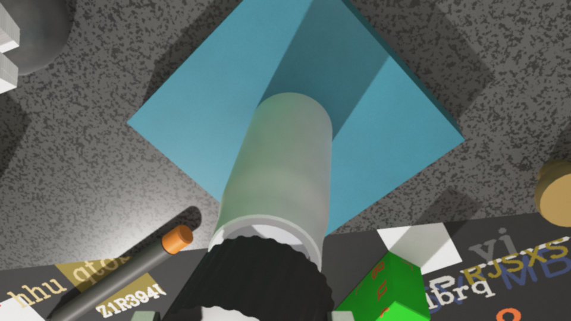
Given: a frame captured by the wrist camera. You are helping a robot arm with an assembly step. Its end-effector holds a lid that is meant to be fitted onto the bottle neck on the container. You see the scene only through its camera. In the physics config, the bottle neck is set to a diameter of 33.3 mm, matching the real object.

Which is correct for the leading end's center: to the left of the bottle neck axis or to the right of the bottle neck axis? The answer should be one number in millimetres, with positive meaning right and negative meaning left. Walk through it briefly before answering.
Leading end at (263, 295), bottle neck at (263, 262)
Gap along the axis ≈ 11.7 mm
Pushed straight on, it lands at (269, 265)
Its miss has a component of 5.8 px right
Scale that way ≈ 3.45 px/mm
Offset = 5.8 / 3.45 = 1.7 mm
Answer: 1.7
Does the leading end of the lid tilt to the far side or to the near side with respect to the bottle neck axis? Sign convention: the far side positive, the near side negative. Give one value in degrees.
1
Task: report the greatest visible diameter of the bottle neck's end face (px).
110
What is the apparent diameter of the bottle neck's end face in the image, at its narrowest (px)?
84
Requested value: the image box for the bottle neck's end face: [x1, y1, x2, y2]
[209, 217, 318, 303]
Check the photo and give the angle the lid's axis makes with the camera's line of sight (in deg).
45
